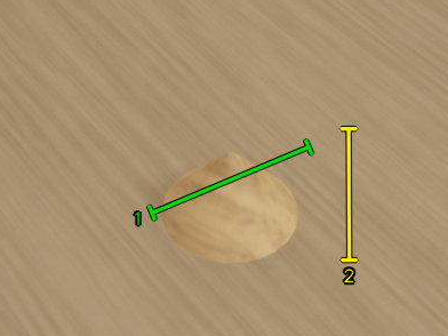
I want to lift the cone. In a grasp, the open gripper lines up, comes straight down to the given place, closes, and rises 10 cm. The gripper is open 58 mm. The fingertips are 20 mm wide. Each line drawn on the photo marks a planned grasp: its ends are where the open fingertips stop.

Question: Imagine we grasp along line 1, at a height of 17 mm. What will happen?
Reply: It slips out of the fingers as they lift.
